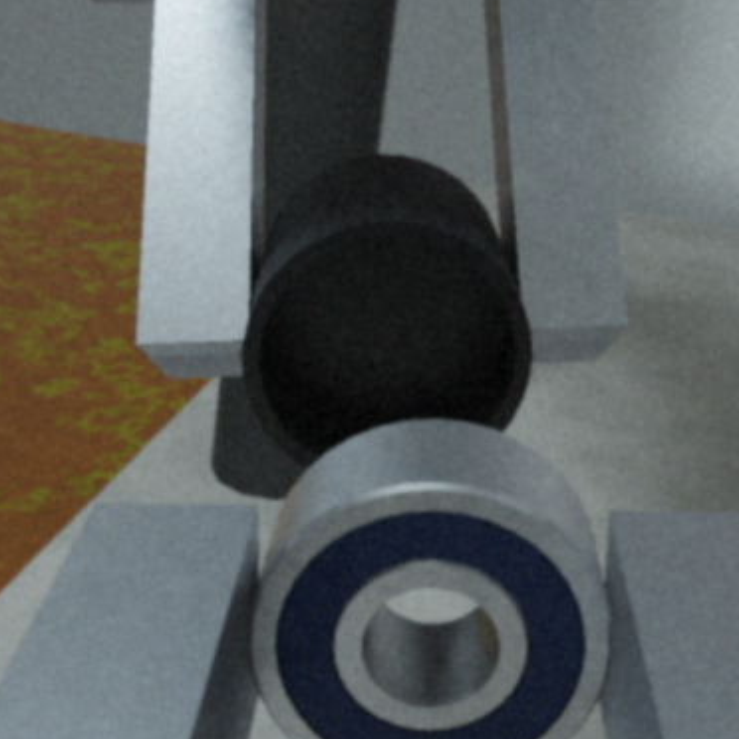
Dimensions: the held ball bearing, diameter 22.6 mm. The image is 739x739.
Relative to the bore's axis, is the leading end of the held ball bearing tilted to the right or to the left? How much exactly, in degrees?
right, 5°
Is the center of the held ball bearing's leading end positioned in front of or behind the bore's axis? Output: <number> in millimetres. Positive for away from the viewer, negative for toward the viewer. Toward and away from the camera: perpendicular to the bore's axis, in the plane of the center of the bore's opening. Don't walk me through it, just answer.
3.3
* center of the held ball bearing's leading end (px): (432, 568)
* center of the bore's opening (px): (389, 359)
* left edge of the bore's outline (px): (259, 372)
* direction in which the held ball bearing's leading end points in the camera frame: [-0.02, -0.24, 0.97]
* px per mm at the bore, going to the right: 11.1
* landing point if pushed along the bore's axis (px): (413, 390)
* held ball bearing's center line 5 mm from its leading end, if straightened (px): (437, 616)
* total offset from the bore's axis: 3.8 mm
